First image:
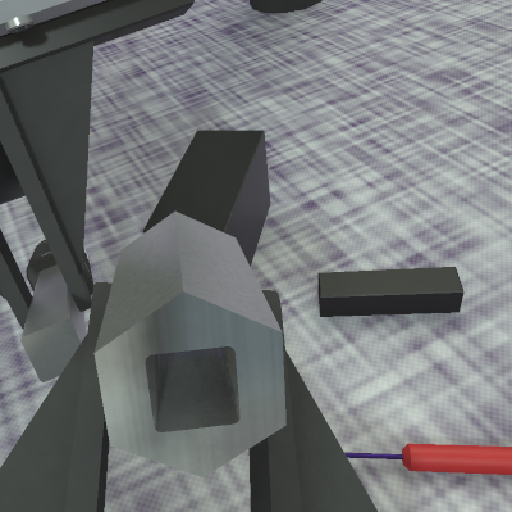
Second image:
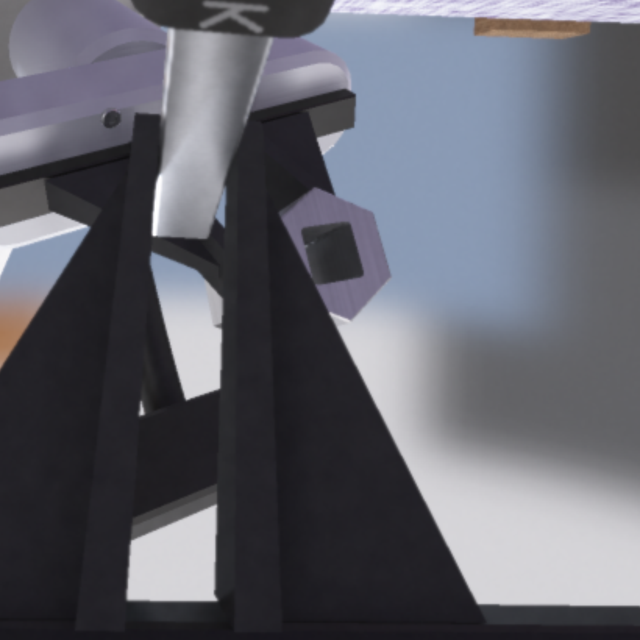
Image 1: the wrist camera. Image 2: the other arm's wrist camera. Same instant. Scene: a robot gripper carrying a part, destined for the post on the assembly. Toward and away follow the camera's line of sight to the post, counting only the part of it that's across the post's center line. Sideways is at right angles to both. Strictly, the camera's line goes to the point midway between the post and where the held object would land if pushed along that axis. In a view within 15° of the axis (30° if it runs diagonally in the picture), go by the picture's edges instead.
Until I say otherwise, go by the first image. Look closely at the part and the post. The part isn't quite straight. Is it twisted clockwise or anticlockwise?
clockwise
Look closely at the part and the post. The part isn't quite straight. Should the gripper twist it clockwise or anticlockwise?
anticlockwise
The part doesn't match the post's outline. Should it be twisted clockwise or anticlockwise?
anticlockwise
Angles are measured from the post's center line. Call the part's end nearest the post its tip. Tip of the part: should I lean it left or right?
Left.
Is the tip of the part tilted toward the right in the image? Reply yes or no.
yes
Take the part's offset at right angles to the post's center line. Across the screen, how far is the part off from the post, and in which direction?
25.9 mm to the right
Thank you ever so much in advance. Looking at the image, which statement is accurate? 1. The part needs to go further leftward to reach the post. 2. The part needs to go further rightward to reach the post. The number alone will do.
1
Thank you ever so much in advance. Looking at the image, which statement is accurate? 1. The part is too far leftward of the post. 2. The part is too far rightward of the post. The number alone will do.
2
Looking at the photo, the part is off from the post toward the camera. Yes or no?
Yes
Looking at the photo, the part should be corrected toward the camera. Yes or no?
No
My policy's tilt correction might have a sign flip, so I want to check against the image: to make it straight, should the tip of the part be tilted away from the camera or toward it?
The tip should be tilted away from the camera.
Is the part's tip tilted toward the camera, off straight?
Yes.
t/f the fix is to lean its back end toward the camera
true
